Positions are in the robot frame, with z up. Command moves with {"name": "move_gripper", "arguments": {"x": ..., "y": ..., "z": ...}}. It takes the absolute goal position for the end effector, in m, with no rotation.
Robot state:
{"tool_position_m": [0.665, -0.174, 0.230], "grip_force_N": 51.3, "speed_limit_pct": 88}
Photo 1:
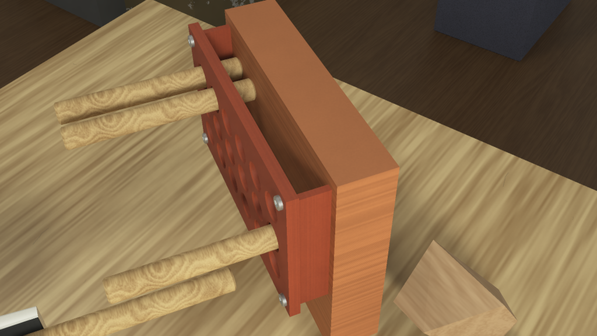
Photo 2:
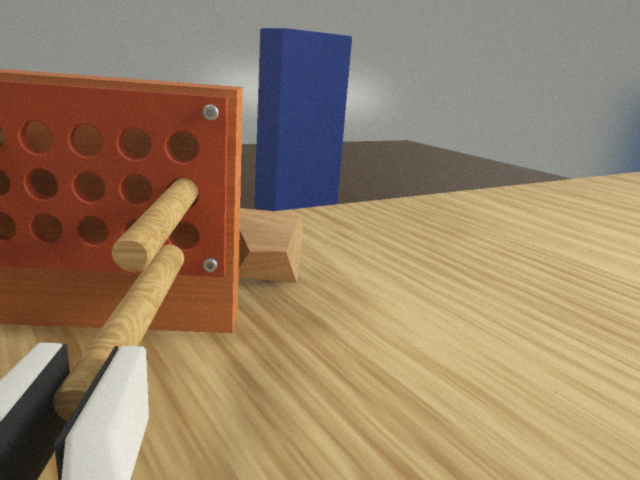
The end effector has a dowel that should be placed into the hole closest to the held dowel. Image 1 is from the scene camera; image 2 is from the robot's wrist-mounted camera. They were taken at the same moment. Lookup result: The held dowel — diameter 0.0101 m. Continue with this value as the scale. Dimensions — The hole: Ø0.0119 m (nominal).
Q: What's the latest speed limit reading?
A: 88%
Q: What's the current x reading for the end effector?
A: 0.665
